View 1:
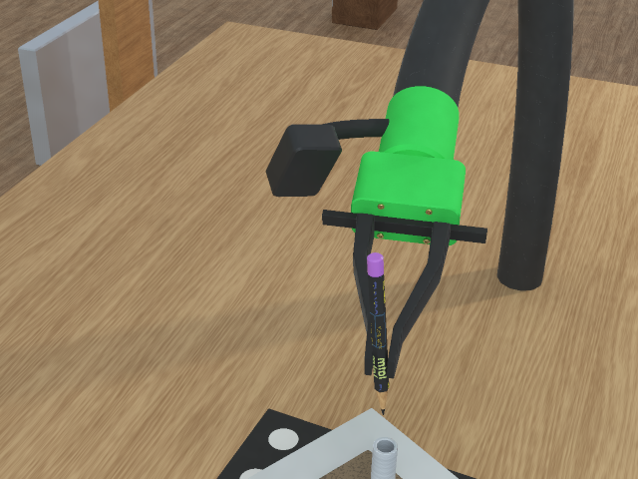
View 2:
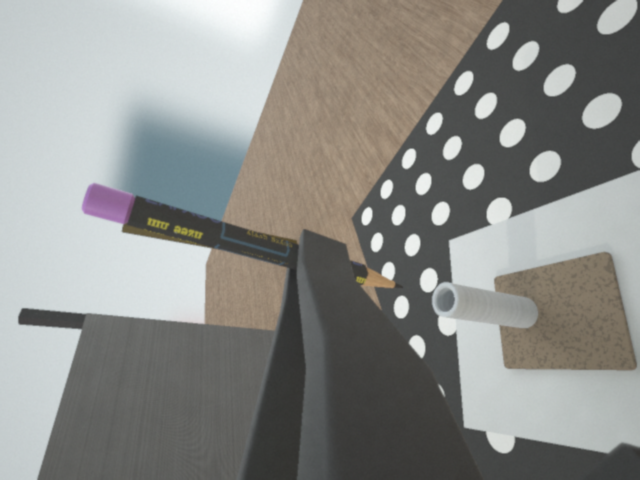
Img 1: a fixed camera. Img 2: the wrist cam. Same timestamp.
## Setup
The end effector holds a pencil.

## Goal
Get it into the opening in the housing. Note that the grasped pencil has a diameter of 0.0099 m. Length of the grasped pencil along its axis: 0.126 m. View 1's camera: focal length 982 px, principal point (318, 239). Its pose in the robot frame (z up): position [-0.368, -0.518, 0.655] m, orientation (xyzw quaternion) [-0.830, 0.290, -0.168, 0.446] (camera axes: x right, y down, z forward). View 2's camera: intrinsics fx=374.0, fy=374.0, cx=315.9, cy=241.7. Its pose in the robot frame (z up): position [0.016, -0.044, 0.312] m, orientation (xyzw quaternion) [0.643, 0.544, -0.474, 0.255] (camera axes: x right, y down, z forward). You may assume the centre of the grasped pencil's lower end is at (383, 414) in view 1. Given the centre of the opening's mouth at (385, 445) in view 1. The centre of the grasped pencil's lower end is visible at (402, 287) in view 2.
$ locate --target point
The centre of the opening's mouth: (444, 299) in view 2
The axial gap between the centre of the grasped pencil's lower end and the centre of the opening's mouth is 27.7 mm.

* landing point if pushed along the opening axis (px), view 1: (381, 444)
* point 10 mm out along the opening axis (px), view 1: (386, 434)
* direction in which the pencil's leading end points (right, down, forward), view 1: [0.07, 0.84, 0.53]
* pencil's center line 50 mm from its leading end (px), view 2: (306, 260)
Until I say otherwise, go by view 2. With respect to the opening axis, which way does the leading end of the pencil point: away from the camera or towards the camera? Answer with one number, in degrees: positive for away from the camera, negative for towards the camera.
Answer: 3
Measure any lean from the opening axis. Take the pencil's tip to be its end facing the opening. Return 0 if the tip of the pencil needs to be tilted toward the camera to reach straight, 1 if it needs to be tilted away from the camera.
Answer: 0
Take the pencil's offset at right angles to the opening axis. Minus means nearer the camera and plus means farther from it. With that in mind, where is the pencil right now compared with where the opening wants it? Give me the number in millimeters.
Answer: -1.8 mm
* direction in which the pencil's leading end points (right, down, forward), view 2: [0.85, 0.27, 0.45]
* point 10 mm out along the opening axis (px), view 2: (428, 297)
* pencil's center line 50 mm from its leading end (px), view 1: (380, 355)
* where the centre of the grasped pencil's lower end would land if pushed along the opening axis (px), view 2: (447, 295)
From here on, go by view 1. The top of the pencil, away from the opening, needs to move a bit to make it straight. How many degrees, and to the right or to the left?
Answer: 5° to the right
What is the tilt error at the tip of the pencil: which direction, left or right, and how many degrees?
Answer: Right, 5°
